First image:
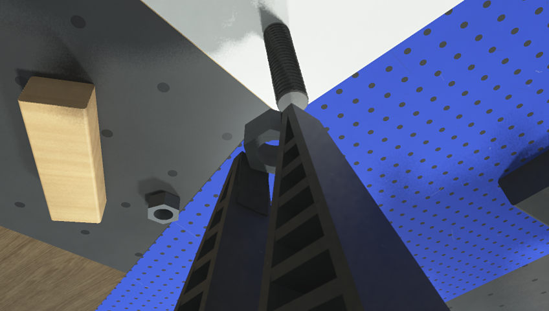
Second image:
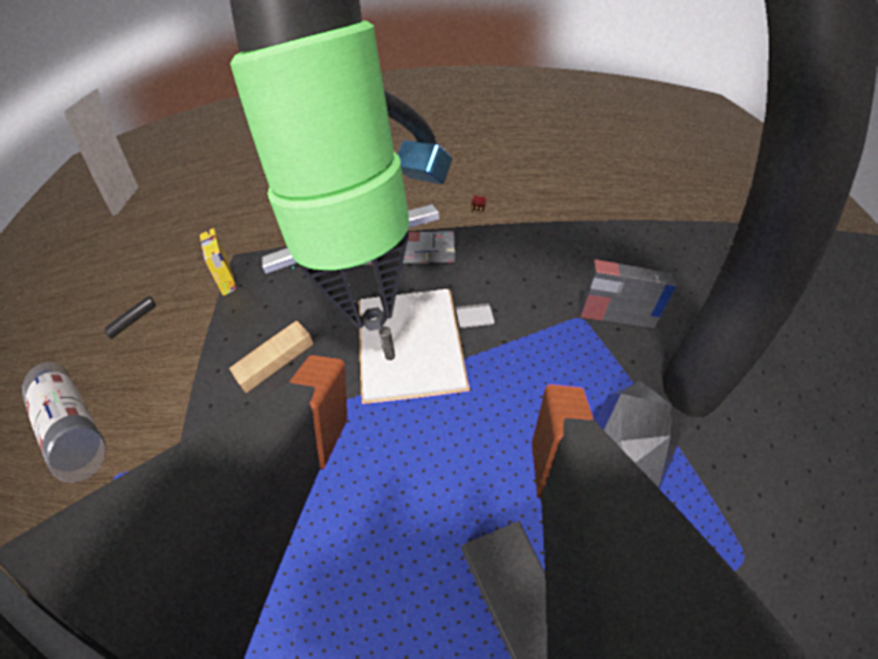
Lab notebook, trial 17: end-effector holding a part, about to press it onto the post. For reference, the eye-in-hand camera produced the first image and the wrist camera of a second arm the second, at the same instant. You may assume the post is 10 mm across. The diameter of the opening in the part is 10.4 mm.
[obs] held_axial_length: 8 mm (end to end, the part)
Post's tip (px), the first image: [292, 103]
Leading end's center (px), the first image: [275, 132]
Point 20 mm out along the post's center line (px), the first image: [304, 154]
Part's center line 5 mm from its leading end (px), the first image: [275, 144]
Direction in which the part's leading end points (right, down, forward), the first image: [0.00, -0.72, 0.69]
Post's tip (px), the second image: [384, 331]
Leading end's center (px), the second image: [374, 322]
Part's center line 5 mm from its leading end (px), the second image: [373, 318]
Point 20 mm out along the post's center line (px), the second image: [381, 315]
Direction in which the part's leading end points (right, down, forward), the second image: [0.09, 0.66, 0.75]
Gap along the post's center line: 9 mm
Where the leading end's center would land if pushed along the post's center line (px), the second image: [376, 329]
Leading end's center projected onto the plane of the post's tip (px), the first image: [272, 111]
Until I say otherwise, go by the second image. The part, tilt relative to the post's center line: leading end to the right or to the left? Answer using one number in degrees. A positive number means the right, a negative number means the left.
3
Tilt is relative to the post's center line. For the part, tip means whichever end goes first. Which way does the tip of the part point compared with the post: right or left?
Right
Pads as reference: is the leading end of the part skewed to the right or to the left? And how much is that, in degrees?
Hard to tell from this view: somewhere between 25° left and 4° right. A closer look or another angle would help.
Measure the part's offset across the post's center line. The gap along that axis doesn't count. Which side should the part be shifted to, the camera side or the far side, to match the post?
The camera side, 3 mm.
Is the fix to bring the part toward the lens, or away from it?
Toward the lens, 3 mm.
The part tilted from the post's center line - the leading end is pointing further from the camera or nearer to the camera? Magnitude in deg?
8° nearer
